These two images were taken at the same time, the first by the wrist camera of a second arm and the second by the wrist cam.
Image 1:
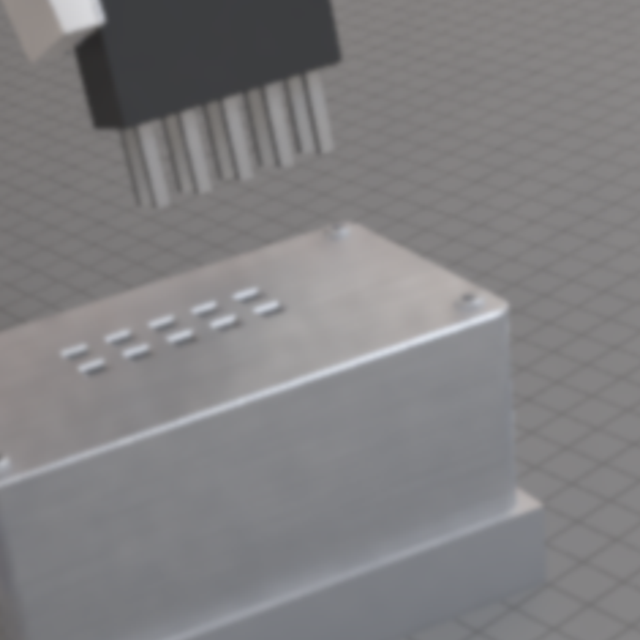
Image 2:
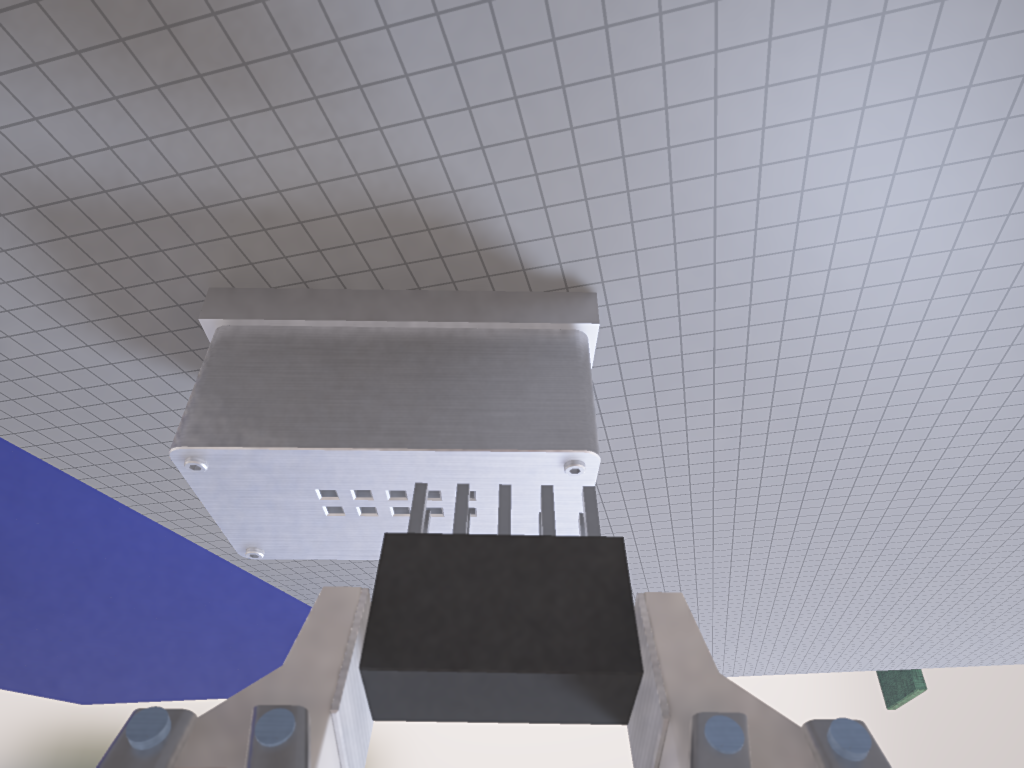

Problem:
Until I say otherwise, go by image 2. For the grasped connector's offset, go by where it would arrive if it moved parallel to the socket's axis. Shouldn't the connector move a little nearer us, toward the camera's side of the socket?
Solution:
No
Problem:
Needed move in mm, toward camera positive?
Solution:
-27.0 mm
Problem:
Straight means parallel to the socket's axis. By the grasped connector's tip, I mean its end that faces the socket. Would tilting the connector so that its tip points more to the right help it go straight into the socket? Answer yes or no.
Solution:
no
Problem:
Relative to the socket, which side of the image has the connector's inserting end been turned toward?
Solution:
Right
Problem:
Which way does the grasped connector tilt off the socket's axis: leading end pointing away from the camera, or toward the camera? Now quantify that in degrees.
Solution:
away, 11°
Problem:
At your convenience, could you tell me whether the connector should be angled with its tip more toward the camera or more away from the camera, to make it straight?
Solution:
Toward
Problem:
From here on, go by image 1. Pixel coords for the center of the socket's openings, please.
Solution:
[175, 331]
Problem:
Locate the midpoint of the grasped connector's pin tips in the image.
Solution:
[235, 178]
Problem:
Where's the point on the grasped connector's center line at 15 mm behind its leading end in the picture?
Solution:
[215, 90]
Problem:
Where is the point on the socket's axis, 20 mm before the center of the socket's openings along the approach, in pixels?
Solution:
[155, 213]
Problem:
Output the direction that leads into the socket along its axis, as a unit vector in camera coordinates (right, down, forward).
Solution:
[0.17, 0.80, 0.57]
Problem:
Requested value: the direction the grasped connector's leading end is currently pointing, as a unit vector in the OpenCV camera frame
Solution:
[0.25, 0.88, 0.40]
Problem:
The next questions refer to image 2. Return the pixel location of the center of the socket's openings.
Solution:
[398, 503]
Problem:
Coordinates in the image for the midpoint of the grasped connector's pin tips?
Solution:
[504, 502]
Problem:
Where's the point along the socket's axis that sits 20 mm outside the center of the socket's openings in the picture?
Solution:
[389, 585]
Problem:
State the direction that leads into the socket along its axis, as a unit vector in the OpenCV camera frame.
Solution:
[0.00, -0.78, 0.63]
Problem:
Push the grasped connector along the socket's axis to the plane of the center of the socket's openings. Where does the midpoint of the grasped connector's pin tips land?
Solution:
[505, 446]
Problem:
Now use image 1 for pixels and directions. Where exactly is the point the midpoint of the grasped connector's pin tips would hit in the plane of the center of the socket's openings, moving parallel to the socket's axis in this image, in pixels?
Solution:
[245, 249]
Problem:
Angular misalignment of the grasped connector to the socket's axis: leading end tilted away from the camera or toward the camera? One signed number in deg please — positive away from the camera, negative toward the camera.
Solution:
-10
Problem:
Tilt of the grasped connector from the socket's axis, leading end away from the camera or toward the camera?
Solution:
toward
